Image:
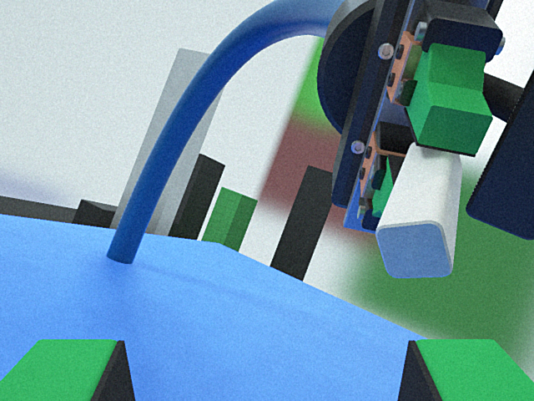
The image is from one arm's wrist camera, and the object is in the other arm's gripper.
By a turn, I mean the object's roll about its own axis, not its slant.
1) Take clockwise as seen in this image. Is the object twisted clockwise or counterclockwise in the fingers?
Counterclockwise

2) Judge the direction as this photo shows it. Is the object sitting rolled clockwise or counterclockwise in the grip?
Counterclockwise

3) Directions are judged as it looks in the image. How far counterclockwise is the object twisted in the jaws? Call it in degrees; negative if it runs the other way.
31.3
